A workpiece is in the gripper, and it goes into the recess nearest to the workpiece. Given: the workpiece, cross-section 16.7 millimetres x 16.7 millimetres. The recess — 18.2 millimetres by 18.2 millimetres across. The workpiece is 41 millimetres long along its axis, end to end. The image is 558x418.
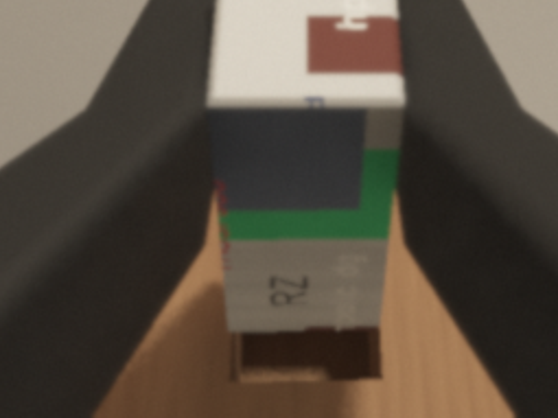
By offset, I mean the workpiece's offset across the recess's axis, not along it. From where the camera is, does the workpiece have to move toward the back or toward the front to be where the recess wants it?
back
